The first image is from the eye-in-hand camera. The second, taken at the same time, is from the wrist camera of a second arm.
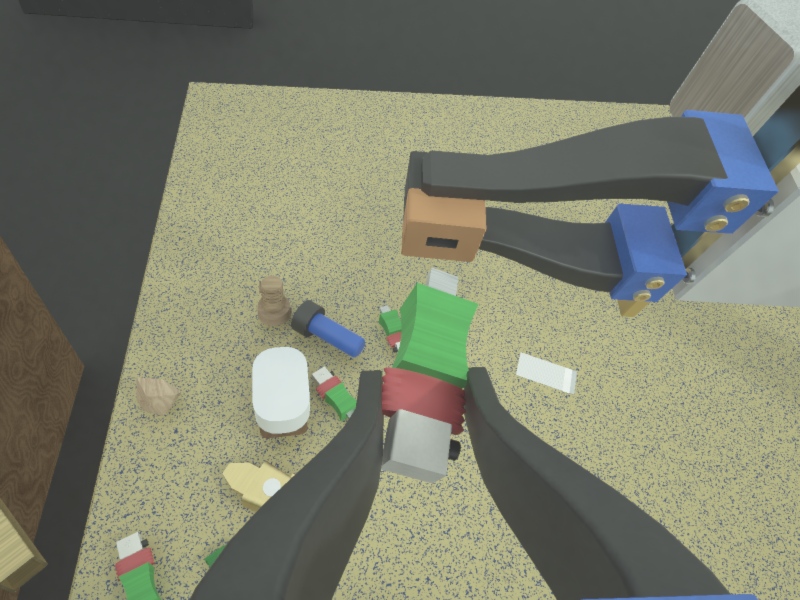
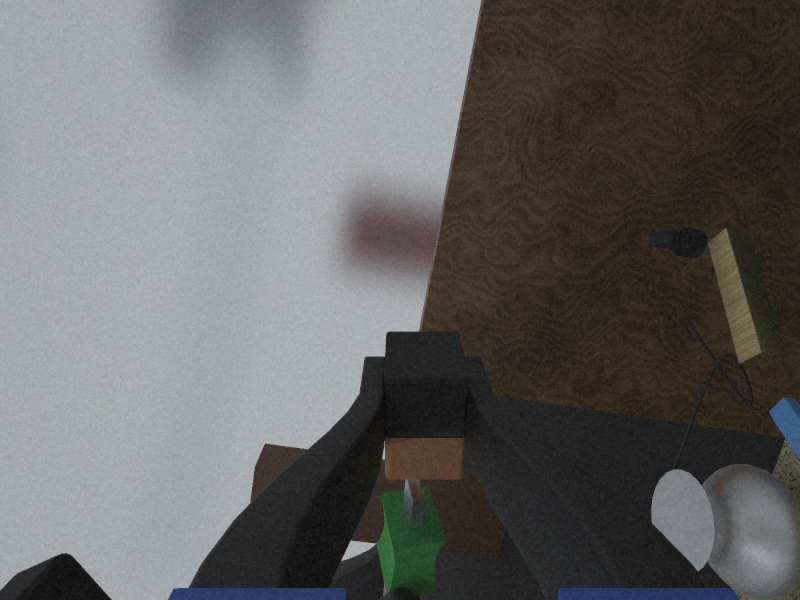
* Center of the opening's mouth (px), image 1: [442, 242]
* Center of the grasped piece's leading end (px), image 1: [442, 275]
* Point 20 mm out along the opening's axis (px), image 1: [441, 306]
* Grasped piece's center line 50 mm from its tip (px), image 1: [413, 464]
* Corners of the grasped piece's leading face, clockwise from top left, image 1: [431, 267], [458, 276], [453, 282], [427, 273]
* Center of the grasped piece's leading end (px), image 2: [415, 488]
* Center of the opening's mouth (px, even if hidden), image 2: [422, 448]
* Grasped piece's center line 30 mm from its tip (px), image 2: [405, 564]
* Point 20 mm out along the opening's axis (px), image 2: [421, 515]
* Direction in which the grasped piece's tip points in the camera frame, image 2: [0.07, -0.87, -0.49]
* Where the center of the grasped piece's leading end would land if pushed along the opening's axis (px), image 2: [416, 448]
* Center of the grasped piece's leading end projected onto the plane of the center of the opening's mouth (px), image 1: [443, 239]

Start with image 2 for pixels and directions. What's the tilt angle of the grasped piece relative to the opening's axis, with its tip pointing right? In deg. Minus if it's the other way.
5

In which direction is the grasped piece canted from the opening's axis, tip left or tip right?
Right

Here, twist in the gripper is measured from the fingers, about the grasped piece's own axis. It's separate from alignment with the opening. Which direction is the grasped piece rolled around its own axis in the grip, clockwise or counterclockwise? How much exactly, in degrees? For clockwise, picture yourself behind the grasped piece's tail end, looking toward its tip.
Clockwise, 20°

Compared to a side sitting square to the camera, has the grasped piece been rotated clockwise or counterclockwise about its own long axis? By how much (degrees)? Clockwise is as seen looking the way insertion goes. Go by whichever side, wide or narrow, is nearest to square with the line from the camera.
Clockwise, 20°

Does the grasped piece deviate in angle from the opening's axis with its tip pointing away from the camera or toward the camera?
Toward

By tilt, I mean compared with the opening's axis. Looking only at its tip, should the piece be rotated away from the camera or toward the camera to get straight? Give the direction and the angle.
Away from the camera, 7°

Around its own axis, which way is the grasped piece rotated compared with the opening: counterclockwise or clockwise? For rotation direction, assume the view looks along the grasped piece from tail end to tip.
Clockwise

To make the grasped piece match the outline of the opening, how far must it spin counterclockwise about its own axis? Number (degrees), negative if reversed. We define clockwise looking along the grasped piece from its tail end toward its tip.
13

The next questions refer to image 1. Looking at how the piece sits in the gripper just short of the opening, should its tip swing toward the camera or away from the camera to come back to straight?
Its tip should swing 5° toward the camera.

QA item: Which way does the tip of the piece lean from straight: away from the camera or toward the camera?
The tip leans 5° away from the camera.
